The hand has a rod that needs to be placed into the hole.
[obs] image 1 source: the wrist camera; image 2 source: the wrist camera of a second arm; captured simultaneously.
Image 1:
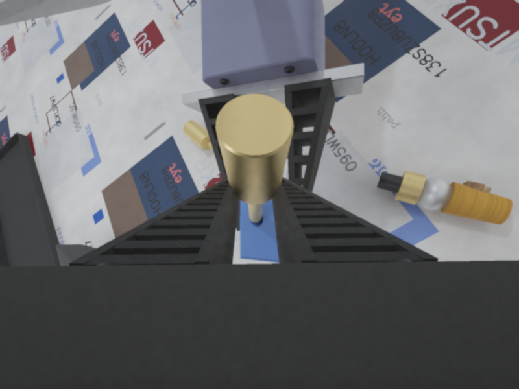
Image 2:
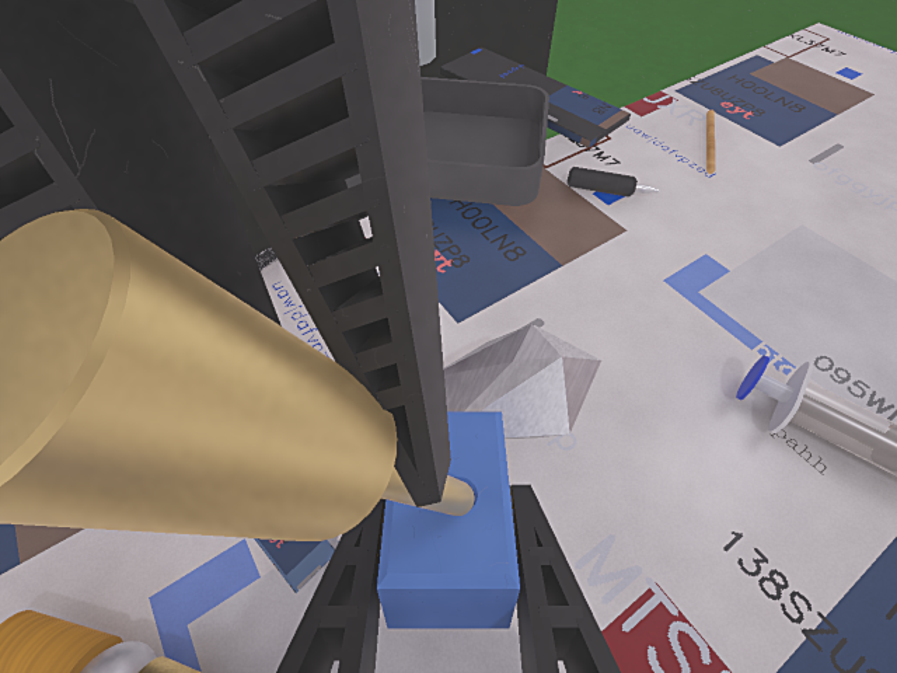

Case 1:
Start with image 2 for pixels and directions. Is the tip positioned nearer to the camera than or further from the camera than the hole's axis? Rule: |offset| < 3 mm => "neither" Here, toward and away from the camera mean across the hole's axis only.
neither
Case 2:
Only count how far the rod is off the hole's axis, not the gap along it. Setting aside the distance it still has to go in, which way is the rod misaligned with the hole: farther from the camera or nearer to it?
Nearer
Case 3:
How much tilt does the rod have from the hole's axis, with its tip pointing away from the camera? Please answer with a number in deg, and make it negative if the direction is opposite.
23
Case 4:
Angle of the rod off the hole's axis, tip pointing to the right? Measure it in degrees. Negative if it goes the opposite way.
19
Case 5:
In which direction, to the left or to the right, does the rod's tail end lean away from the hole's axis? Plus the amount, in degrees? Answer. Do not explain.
Left, 19 degrees
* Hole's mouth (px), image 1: (256, 219)
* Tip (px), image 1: (255, 216)
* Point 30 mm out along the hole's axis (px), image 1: (229, 226)
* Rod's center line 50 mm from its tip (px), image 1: (255, 173)
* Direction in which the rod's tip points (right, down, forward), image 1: [-0.01, 0.36, 0.93]
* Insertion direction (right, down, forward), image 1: [0.36, 0.01, 0.93]
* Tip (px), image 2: (458, 498)
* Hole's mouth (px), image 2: (457, 494)
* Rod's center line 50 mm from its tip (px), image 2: (291, 442)
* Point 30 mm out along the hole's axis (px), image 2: (460, 391)
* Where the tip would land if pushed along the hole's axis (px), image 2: (458, 503)
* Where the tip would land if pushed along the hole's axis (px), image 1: (256, 216)
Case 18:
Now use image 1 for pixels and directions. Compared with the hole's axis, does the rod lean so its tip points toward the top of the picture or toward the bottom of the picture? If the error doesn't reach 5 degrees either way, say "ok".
Down
